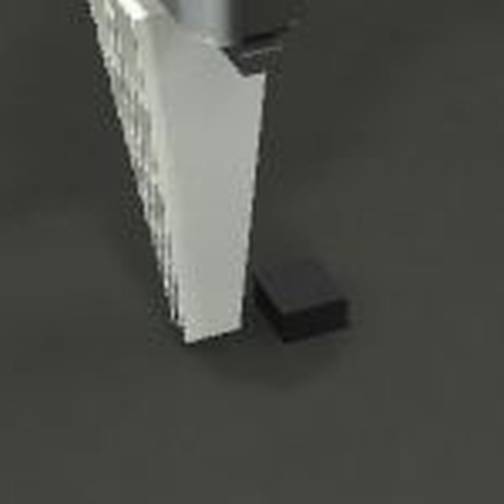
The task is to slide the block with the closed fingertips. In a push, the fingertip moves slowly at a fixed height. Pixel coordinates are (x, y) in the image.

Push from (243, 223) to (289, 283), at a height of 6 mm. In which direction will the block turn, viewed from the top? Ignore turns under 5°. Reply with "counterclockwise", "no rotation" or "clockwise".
no rotation
